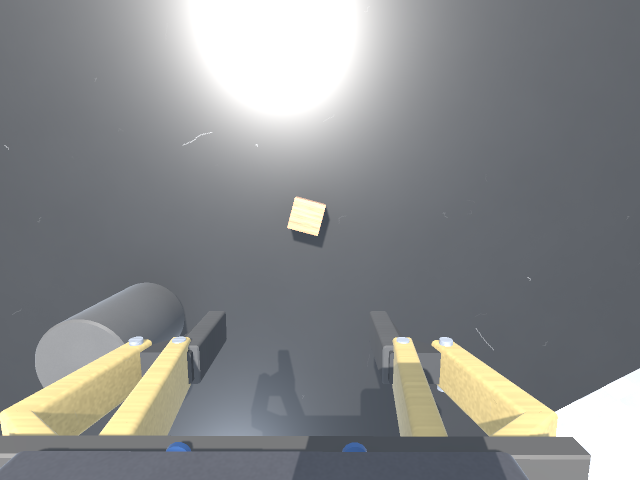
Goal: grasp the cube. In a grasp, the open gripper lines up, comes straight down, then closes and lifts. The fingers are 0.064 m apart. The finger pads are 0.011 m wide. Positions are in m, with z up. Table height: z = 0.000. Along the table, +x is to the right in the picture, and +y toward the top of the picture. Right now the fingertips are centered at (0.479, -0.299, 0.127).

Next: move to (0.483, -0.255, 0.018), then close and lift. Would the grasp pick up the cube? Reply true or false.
true

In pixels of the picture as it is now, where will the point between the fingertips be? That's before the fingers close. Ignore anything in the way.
(311, 211)

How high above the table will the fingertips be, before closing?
0.018 m
